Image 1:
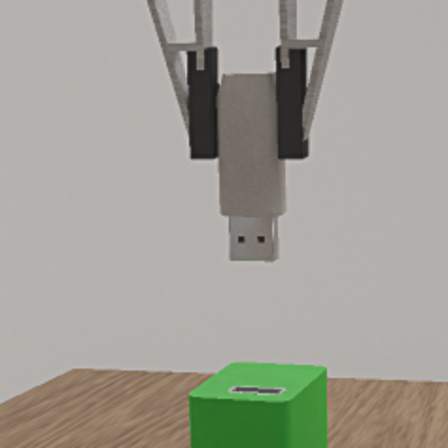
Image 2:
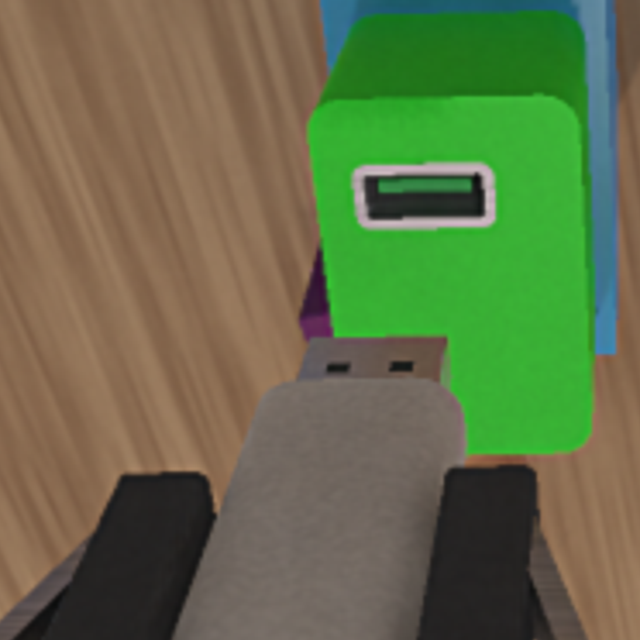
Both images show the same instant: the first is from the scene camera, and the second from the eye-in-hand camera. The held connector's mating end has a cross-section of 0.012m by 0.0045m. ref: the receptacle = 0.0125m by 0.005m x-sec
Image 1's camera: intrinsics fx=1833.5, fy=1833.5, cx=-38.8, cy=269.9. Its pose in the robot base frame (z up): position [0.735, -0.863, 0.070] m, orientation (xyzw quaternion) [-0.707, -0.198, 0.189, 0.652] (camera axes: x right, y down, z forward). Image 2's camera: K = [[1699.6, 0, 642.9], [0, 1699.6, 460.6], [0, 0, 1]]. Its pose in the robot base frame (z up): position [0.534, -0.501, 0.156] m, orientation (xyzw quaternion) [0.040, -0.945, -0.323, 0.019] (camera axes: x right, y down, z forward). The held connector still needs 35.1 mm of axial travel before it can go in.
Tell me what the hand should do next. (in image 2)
It's lined up and straight, so guide it straight in.
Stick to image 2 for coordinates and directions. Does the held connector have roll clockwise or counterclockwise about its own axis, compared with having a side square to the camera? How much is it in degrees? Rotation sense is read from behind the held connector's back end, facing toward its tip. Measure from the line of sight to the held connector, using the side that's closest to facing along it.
counterclockwise, 18 deg
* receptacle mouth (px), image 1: (256, 390)
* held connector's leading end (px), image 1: (254, 259)
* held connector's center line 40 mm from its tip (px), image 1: (250, 106)
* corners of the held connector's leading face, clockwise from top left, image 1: (229, 260), (234, 257), (279, 258), (274, 261)
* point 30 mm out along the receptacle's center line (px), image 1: (254, 278)
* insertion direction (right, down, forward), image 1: [0.05, 0.98, 0.17]
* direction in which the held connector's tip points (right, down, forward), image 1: [0.05, 0.98, 0.17]
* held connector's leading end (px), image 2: (381, 358)
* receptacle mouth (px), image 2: (424, 196)
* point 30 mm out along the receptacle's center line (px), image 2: (390, 330)
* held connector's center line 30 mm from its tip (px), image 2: (330, 558)
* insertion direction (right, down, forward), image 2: [-0.01, -0.53, 0.85]
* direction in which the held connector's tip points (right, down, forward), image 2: [-0.01, -0.53, 0.85]
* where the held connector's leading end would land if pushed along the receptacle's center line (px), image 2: (422, 196)
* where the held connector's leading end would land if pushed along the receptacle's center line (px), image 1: (257, 390)
